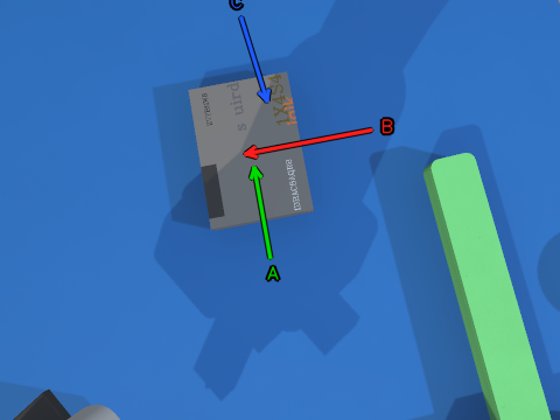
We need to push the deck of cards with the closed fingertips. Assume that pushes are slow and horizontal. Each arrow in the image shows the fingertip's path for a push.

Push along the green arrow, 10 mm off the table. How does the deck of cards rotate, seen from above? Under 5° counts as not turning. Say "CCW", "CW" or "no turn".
no turn
